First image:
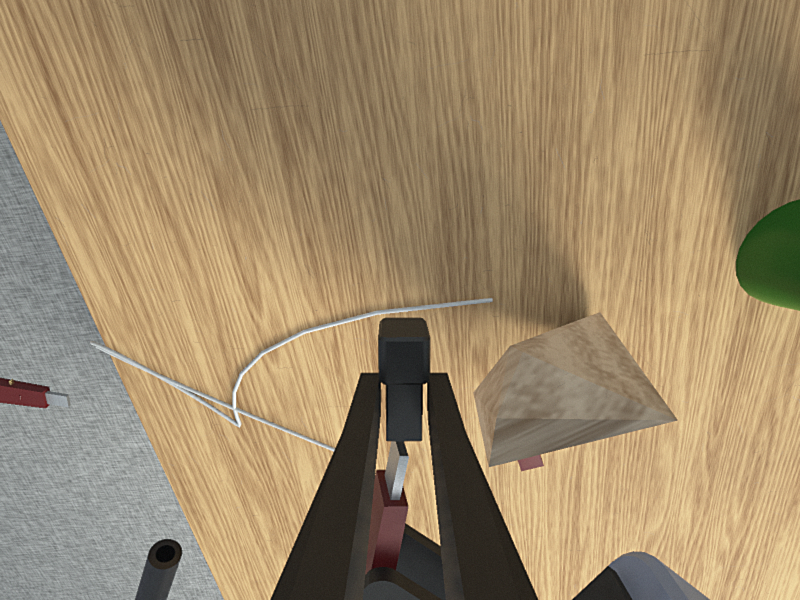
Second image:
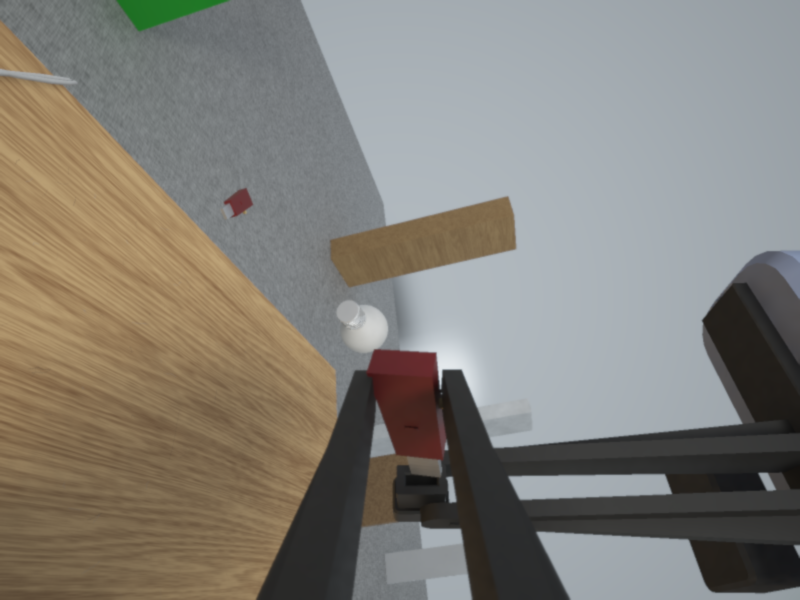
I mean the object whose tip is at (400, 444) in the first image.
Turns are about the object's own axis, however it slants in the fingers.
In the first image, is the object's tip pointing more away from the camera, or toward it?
Toward

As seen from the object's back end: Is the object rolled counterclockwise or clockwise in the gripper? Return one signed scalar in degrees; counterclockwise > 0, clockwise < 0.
-12
